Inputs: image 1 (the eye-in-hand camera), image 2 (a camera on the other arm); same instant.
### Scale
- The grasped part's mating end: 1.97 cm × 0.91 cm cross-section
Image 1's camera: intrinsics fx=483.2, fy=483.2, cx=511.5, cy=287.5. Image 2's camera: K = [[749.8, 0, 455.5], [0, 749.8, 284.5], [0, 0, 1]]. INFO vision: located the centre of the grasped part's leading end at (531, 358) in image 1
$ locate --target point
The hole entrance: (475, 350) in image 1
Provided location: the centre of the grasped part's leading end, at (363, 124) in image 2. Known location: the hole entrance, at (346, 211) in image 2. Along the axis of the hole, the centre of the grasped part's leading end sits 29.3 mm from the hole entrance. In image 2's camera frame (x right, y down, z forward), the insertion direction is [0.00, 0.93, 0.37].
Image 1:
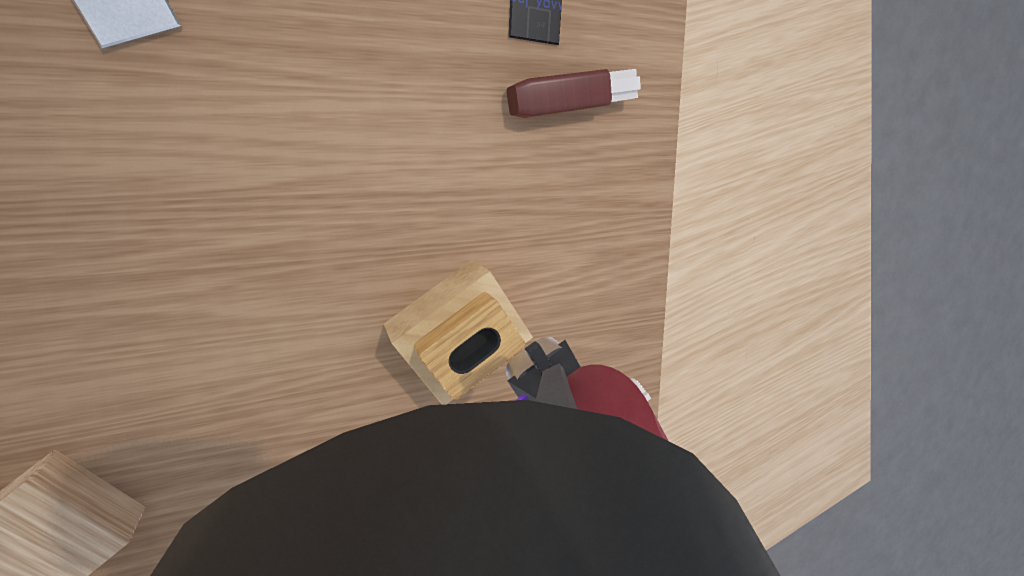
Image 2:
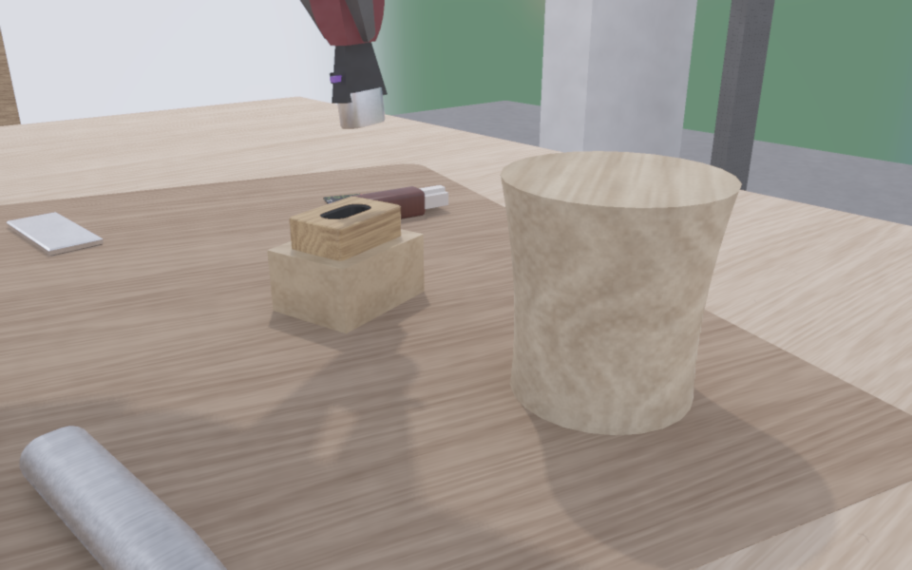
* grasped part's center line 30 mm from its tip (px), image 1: (570, 396)
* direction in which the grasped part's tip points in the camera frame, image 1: [-0.30, -0.20, 0.93]
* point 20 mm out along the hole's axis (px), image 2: (343, 156)
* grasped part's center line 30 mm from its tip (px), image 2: (352, 37)
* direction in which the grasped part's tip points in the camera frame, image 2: [0.08, 0.93, 0.36]
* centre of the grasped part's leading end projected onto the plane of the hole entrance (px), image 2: (366, 203)
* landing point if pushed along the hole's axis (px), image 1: (500, 329)

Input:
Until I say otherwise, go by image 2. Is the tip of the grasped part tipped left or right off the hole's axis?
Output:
right

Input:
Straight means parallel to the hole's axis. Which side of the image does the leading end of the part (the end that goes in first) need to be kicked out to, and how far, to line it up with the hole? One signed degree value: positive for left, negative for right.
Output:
5°

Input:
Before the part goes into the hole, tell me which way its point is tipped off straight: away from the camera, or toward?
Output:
Toward

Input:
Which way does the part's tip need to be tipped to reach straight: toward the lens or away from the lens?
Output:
Away from the lens, by 2°.

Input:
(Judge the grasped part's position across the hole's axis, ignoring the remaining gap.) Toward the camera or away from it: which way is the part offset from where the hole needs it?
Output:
Away

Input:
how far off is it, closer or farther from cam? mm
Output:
farther, 9.7 mm

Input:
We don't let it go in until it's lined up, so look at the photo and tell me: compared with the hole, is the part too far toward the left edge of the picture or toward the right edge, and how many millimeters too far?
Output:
Toward the right edge, 7.7 mm

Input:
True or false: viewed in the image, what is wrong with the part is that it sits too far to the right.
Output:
True

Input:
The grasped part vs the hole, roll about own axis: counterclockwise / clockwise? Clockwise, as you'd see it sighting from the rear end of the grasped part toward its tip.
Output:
clockwise

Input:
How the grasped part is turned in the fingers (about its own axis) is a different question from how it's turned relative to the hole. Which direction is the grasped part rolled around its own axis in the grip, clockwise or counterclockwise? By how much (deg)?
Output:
clockwise, 4 degrees

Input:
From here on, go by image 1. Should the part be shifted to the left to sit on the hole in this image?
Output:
Yes
